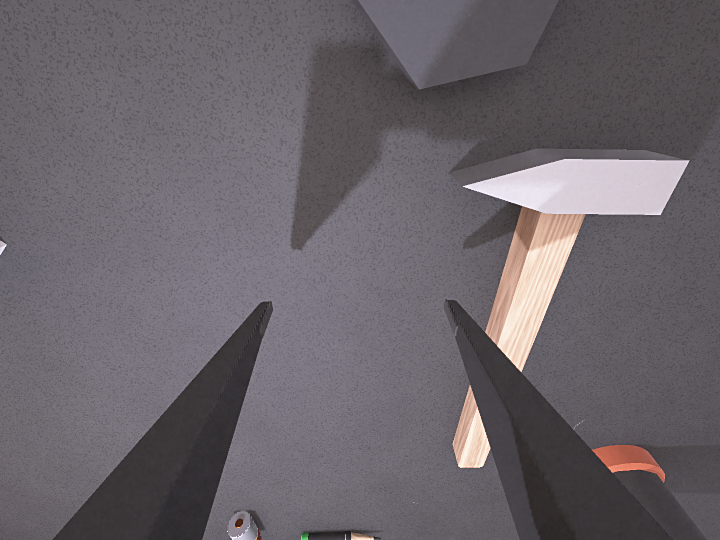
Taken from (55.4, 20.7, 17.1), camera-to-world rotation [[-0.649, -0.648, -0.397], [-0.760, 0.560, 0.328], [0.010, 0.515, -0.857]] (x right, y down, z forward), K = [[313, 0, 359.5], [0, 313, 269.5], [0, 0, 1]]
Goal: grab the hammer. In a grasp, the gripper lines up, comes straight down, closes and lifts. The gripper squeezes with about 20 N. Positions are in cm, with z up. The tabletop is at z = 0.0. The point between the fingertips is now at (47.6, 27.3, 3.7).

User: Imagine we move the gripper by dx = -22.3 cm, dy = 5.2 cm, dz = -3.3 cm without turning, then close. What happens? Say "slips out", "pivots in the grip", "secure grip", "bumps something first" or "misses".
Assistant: slips out

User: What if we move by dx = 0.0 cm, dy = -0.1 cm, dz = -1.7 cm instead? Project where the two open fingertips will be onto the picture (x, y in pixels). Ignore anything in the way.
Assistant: (281, 285) and (439, 284)

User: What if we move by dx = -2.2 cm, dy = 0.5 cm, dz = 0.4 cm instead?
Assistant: (294, 338) and (459, 337)
